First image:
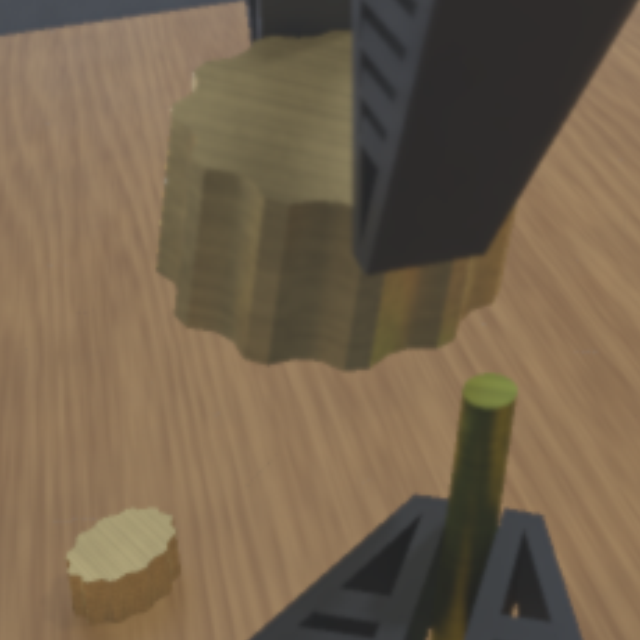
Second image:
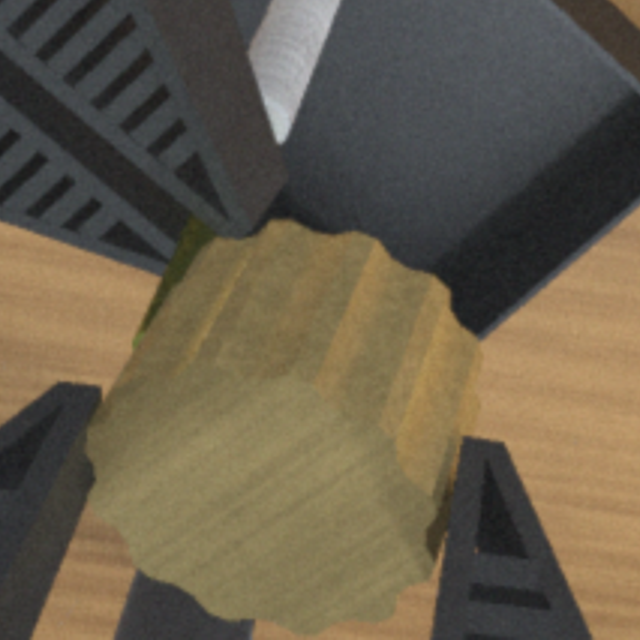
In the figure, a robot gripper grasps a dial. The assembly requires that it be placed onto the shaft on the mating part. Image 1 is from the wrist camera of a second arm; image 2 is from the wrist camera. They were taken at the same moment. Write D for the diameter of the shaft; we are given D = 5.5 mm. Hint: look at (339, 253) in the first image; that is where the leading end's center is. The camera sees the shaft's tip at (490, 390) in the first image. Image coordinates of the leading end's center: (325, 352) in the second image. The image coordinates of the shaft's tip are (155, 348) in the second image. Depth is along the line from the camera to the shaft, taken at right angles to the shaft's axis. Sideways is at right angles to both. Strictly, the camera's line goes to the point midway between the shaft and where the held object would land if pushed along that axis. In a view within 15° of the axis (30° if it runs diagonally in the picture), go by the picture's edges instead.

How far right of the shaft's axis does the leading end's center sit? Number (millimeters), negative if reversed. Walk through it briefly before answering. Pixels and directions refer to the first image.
Leading end at (339, 253), shaft at (490, 390)
Gap along the axis ≈ 5.9 mm
Pushed straight on, it lands at (334, 301)
Its miss has a component of 165.6 px left
Scale that way ≈ 9.79 px/mm
Offset = 165.6 / 9.79 = 16.9 mm
Answer: -16.9
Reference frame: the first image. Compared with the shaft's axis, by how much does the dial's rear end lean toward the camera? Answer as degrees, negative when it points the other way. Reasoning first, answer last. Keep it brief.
Leading end at (339, 253)
10 mm back along its center line: (351, 175)
If it were straight, that would be at (348, 169)
The difference has a component of 5.1 px toward the camera
At about 4.46 px/mm, that's 5.1 / 4.46 = 1.1 mm
Its rear end leans asin(1.1 / 10) = 6° that way, so its leading end points away from the camera
Answer: 6
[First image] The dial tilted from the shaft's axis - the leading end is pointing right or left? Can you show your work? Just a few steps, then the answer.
Leading end at (339, 253)
10 mm back along its center line: (351, 175)
If it were straight, that would be at (348, 169)
The difference has a component of 4.6 px right
At about 9.8 px/mm, that's 4.6 / 9.8 = 0.5 mm
Its rear end leans asin(0.5 / 10) = 3° that way, so its leading end points left
Answer: Left
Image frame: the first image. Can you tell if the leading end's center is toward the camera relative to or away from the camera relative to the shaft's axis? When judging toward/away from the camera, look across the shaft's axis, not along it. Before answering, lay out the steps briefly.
The first image: leading end at (339, 253), shaft at (490, 390)
The second image: leading end at (325, 352), shaft at (155, 348)
Let g be the gap along the axis, d the offset away from the first image's camera, and s the offset to the right in the first image
s ≈ -16.9 mm
In the first image it looks 12.6 mm out along the axis: 0.81 g + 0.58 d + 0.05 s = 12.6
In the second image it looks 16.9 mm across the axis (right is positive): 0.99 d - 0.12 s = 16.9
Solving: g = 5.8 mm, d = 15.0 mm
Answer: Away
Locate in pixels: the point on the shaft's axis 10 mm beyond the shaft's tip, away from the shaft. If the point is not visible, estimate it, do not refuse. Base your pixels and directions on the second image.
(122, 425)
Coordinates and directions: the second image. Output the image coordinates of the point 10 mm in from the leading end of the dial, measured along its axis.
(289, 432)
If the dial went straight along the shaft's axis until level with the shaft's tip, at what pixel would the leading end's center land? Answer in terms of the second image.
(337, 308)
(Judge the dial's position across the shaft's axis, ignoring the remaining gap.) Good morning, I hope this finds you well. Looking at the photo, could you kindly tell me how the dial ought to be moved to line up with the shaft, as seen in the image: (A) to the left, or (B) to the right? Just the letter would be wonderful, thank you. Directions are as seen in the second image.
A
